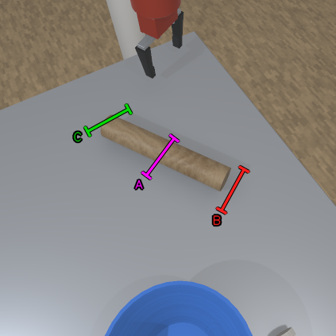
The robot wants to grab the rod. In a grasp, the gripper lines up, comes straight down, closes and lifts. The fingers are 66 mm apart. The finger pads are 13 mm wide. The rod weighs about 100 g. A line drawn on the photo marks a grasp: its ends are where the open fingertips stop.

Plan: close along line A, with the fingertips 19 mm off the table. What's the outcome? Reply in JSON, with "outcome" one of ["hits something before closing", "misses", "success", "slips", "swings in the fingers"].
{"outcome": "success"}
